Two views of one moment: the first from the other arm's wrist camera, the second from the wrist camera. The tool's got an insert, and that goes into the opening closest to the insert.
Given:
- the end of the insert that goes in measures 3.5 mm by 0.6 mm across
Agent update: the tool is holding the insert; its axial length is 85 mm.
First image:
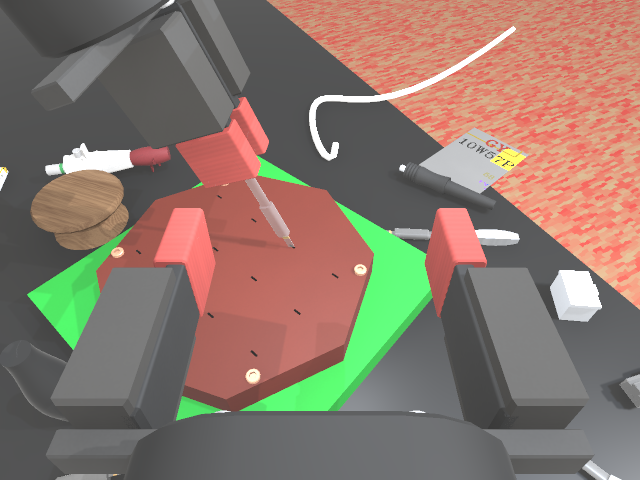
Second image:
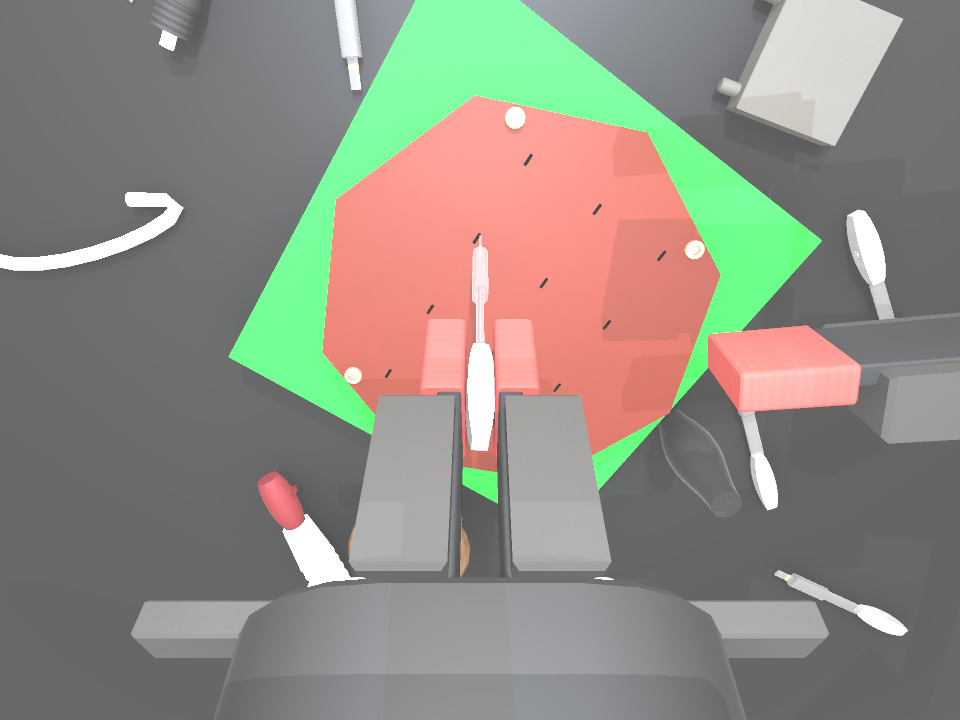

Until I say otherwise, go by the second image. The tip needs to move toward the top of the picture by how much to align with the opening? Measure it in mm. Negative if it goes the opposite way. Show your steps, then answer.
Tip at [480, 239], opening at [476, 238]
Gap along the axis ≈ 1.2 mm
Pushed straight in, it lands at [480, 238]
Its miss has a component of 0.2 px toward the bottom of the picture
Scale that way ≈ 3.04 px/mm
Offset = 0.2 / 3.04 = 0.1 mm
So: 0.1

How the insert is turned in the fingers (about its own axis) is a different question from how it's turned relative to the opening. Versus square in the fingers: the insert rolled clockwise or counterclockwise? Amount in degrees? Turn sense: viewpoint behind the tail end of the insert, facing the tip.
clockwise, 5°

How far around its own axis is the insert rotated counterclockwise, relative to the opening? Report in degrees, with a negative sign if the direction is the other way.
28

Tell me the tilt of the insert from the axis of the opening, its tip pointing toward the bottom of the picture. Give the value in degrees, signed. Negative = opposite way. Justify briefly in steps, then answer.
Tip at [480, 239]
50 mm back along its center line: [480, 338]
If it were straight, that would be at [480, 277]
The difference has a component of 64.3 px toward the bottom of the picture
At about 3.76 px/mm, that's 64.3 / 3.76 = 17.1 mm
Its tail end leans asin(17.1 / 50) = 20° that way, so its tip points toward the top of the picture
So: -20
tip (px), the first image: [291, 246]
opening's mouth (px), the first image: [292, 246]
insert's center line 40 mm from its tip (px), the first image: [256, 190]
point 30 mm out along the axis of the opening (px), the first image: [288, 205]
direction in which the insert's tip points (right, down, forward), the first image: [0.35, 0.65, 0.67]
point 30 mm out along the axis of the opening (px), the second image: [476, 258]
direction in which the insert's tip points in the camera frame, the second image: [0.00, -0.68, 0.73]
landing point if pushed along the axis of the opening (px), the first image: [291, 248]
